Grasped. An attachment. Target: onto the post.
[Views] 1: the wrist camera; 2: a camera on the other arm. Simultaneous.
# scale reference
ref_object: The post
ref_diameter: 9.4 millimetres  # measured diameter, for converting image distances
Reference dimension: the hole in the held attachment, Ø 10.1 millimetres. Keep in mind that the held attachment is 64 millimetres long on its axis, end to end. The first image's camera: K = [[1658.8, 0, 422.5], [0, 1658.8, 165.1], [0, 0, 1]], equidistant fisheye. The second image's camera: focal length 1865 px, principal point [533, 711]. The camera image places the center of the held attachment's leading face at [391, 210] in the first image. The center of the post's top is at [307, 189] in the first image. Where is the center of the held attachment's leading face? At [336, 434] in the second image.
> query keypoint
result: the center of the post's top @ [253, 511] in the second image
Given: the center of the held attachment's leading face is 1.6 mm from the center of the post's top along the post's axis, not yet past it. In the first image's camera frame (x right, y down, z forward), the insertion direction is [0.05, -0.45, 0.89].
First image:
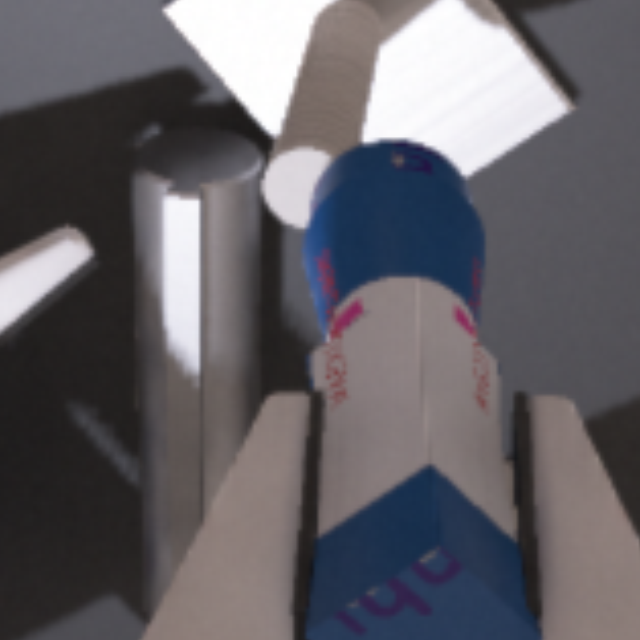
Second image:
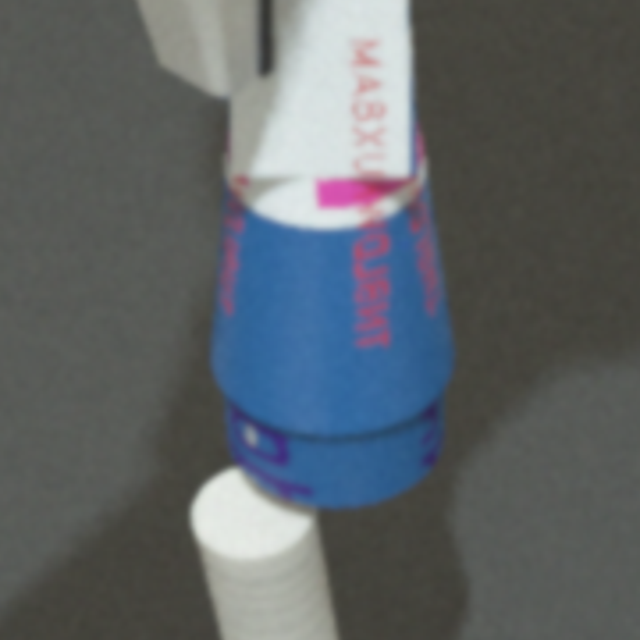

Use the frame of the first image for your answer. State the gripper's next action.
Swing the attachment's tail end 6.2° left, pivoting on its leading end. Move the attachment 9.0 mm left. Then guide it straight on.
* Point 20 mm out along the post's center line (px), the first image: [282, 287]
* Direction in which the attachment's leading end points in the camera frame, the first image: [-0.05, -0.46, 0.89]
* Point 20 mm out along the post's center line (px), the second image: [212, 321]
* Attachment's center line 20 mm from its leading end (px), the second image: [328, 223]
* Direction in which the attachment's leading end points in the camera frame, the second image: [-0.05, 0.63, 0.77]
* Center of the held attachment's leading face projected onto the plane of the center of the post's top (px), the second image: [338, 448]
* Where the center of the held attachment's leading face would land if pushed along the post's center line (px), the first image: [392, 203]
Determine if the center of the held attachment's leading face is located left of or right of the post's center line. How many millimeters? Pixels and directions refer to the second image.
7.4 mm right
